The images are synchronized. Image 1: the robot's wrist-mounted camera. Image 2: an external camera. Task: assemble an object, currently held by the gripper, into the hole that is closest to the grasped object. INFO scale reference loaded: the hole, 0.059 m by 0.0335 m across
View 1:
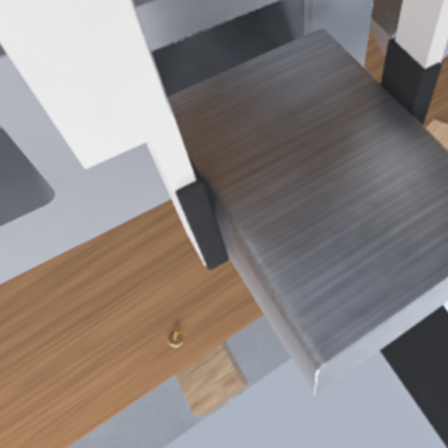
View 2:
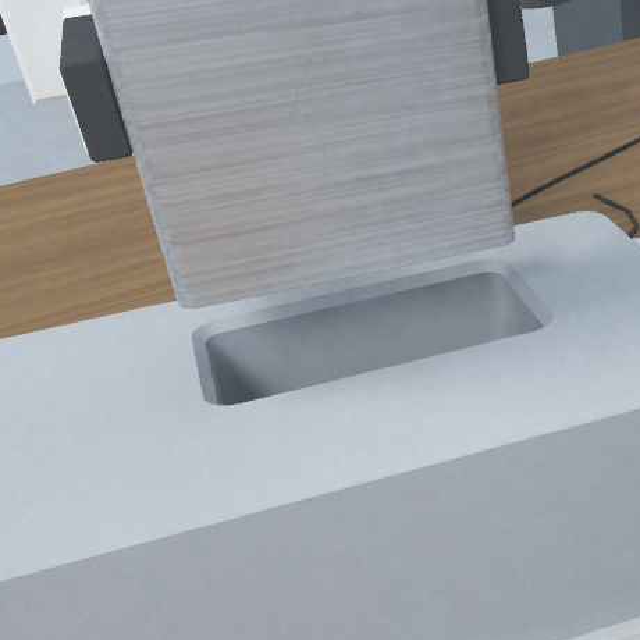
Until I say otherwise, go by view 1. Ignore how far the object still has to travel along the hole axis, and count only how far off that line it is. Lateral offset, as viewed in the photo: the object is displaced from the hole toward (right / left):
Left
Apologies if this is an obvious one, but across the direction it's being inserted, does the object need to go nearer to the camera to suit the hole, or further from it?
further
